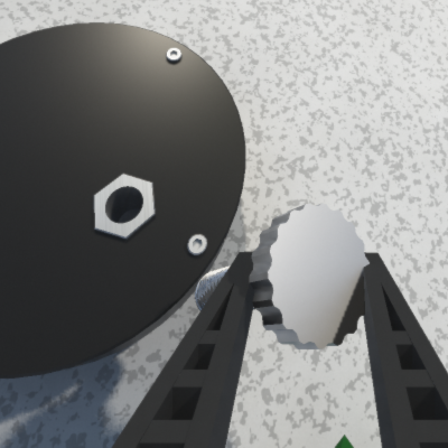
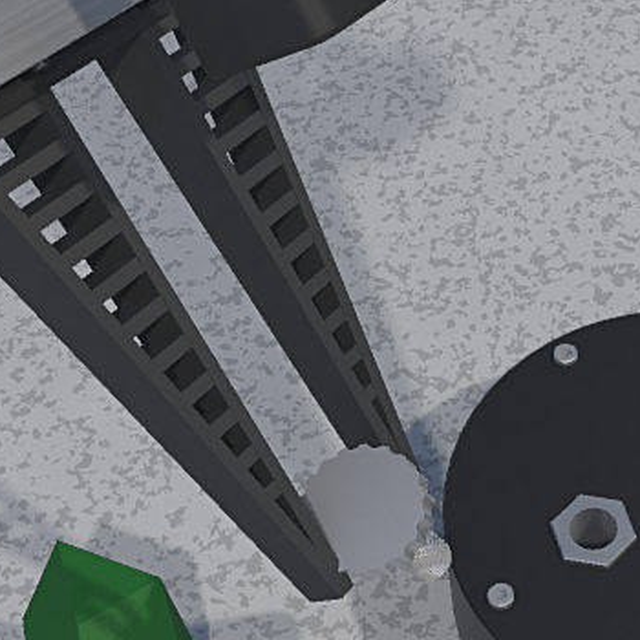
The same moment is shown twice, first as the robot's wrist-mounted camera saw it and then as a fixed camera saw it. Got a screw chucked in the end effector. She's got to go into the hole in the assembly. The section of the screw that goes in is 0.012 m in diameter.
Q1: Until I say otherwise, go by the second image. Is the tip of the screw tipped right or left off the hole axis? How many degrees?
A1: right, 11°

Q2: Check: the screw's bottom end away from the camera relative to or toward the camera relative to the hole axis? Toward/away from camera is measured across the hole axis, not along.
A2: toward

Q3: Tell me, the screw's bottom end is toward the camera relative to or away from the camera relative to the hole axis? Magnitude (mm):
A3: toward, 13.7 mm

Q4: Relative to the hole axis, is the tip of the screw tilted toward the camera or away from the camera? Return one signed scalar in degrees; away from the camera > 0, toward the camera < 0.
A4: 19

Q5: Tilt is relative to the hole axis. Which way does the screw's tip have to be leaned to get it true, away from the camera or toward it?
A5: Toward

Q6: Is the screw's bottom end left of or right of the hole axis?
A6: left

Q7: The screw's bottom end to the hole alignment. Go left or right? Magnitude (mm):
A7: right, 42.4 mm

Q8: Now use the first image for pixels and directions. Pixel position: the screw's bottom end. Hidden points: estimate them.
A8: (212, 292)

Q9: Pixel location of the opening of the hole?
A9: (124, 204)

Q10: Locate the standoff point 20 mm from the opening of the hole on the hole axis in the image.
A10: (118, 189)

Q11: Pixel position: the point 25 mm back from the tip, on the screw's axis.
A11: (249, 285)

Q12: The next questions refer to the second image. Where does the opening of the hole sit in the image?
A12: (593, 528)

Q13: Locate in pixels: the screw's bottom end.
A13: (429, 559)

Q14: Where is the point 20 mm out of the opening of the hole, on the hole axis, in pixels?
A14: (593, 487)

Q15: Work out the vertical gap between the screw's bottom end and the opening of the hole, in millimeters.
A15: 15.1 mm

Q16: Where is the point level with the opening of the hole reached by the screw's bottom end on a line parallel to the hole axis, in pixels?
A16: (433, 589)

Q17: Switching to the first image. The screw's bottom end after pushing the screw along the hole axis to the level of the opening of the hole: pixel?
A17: (209, 296)

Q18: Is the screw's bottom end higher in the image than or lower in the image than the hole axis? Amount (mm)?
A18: lower, 27.8 mm

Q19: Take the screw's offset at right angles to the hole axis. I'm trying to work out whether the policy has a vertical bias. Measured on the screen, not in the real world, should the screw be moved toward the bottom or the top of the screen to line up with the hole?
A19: Top

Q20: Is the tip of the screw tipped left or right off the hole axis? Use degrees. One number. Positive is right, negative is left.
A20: -21
